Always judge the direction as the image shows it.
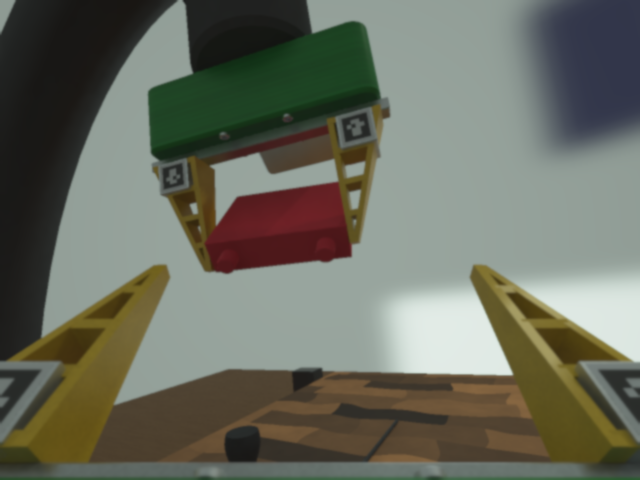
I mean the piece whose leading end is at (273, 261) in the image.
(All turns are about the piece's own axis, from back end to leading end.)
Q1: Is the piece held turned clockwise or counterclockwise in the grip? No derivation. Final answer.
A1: clockwise
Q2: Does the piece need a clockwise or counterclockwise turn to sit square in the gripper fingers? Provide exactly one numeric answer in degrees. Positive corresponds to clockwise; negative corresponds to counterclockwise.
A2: -5
